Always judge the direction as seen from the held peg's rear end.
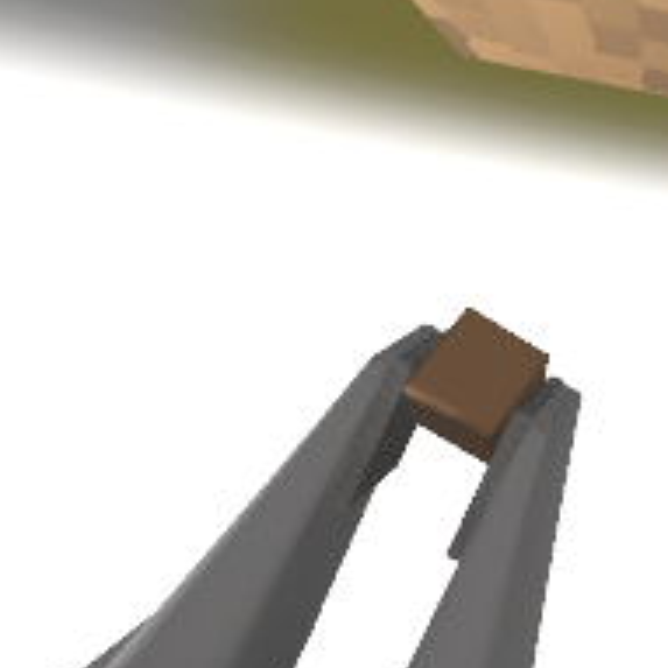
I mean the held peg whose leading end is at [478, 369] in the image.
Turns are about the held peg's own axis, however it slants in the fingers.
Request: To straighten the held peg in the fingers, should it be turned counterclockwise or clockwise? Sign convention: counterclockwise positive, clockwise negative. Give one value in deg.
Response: -6
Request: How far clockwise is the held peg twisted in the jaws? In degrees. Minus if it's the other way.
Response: -6
